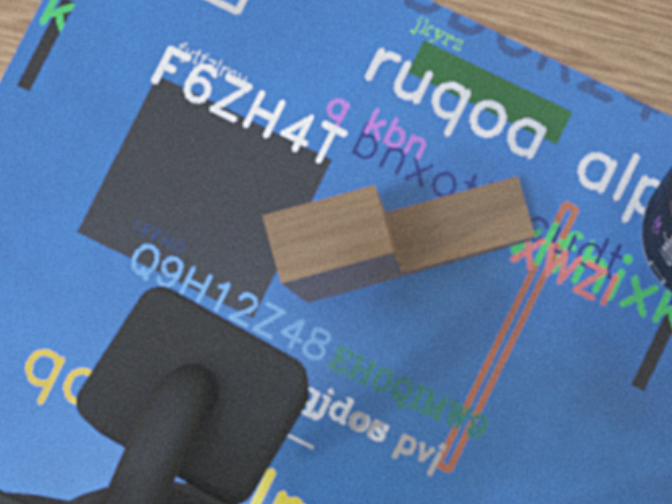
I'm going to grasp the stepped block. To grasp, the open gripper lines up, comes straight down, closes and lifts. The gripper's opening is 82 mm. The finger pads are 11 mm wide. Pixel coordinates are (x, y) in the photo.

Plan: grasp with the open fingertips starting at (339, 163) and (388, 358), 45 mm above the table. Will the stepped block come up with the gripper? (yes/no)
yes
